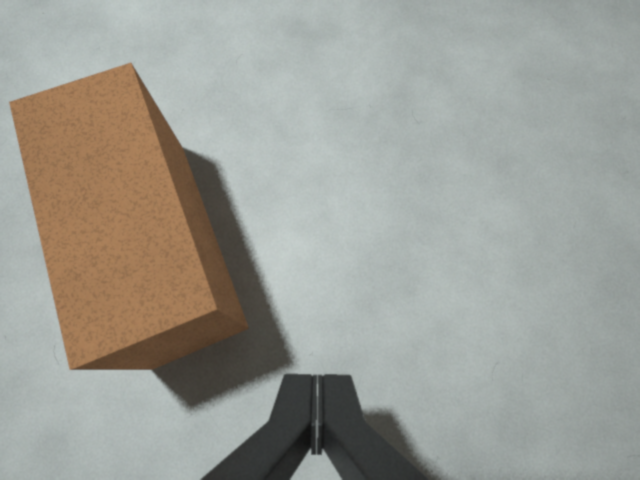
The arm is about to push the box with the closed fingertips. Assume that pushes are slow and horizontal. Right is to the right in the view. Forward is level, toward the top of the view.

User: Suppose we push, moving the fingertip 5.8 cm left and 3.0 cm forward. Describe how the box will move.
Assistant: It slides, and turns clockwise by about 15° (seen from above).

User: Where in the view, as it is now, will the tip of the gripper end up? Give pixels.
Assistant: (138, 289)

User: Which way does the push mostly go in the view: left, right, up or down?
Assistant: left

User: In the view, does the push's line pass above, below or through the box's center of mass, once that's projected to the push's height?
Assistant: Below it

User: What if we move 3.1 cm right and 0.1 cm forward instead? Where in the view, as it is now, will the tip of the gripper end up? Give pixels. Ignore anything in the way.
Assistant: (417, 383)
